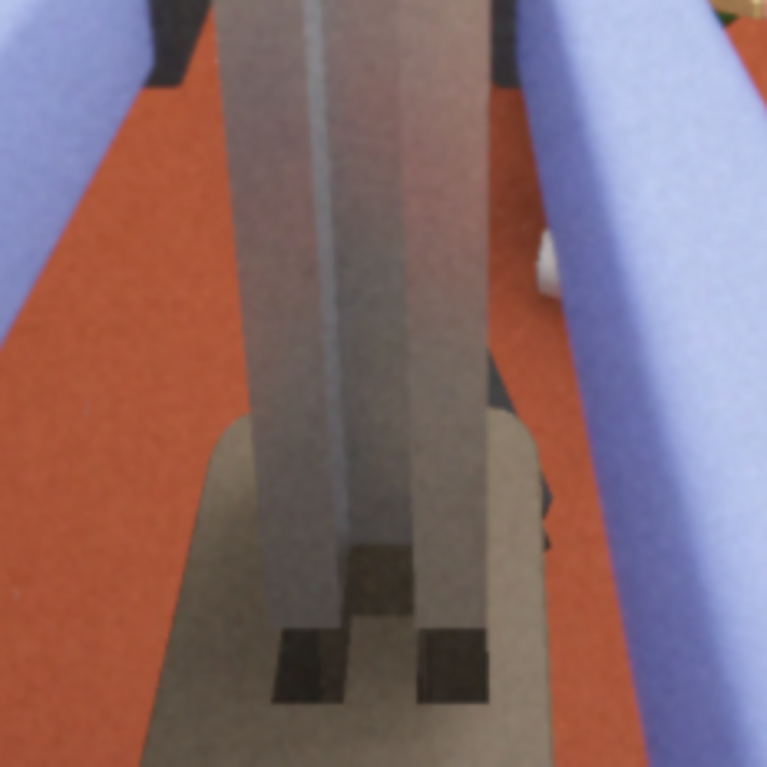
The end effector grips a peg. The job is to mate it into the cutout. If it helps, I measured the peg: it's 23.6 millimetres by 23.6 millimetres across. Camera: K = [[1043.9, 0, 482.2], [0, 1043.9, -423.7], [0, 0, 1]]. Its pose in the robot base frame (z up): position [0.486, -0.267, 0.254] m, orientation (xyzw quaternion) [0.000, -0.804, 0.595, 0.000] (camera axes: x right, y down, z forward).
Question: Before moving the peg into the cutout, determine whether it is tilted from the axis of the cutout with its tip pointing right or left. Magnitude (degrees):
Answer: 0 deg

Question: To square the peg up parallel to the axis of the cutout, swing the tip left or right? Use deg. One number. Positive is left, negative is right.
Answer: 0

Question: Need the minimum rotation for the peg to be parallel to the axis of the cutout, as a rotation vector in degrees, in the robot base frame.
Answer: [0, 0, 0]

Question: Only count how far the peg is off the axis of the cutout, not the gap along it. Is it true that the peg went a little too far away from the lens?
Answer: Yes

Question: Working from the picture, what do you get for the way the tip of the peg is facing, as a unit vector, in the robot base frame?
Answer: [0.00, 0.00, -1.00]

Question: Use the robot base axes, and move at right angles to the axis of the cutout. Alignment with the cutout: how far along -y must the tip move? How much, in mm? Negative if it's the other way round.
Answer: -1.3

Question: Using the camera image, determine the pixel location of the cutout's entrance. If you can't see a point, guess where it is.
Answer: (389, 573)

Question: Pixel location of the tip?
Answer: (387, 502)

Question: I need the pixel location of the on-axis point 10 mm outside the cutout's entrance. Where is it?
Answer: (386, 516)

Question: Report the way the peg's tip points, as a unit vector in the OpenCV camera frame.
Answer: [0.00, 0.96, 0.29]

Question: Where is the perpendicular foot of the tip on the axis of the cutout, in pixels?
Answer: (386, 515)

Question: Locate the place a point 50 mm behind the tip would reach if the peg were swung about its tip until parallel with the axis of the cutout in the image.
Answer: (374, 170)

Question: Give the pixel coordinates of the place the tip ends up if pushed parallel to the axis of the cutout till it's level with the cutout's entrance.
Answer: (389, 560)
